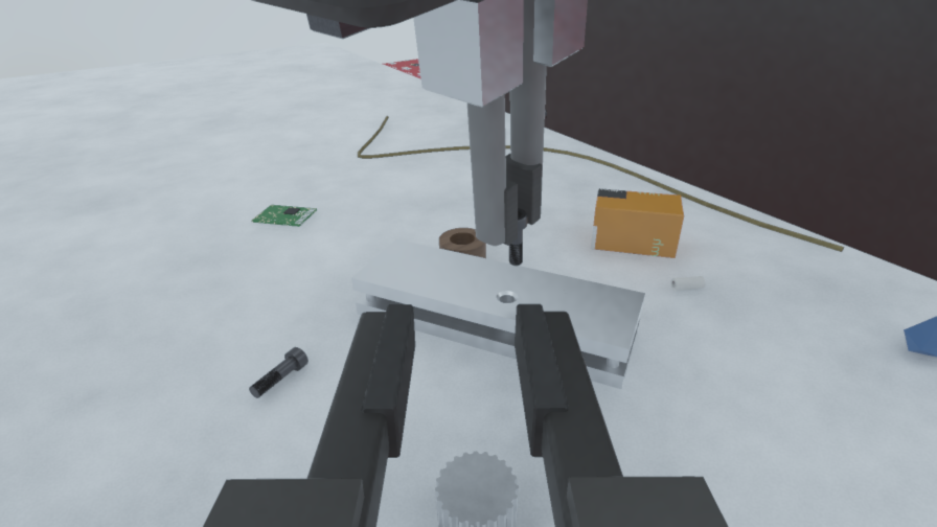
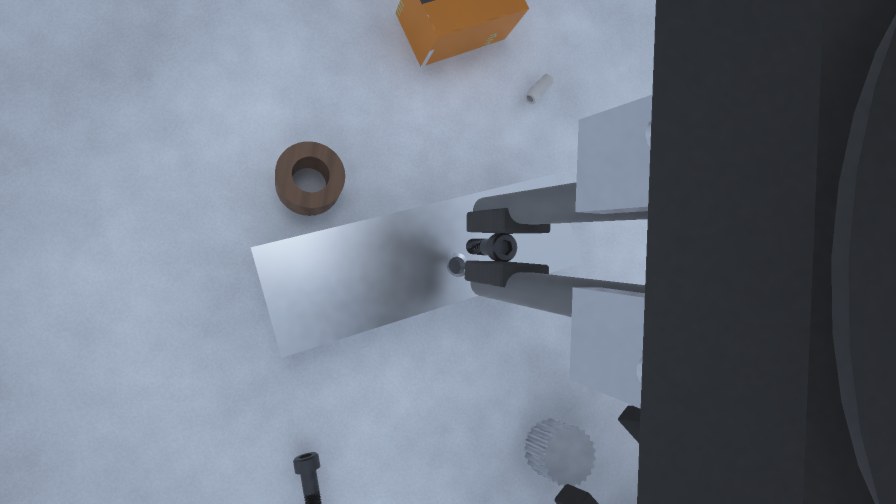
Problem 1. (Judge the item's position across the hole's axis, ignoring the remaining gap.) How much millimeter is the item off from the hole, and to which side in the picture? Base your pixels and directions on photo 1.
3 mm to the right
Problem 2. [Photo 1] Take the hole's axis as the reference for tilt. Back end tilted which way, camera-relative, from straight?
Toward the camera.
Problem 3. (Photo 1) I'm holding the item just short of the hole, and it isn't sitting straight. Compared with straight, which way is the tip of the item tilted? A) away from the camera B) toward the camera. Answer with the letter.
A
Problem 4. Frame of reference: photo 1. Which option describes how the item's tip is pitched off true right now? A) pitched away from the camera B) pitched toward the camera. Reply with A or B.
A
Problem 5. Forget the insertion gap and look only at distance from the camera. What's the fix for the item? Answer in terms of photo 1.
Move it toward the camera.
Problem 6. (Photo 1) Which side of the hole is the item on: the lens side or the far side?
the far side
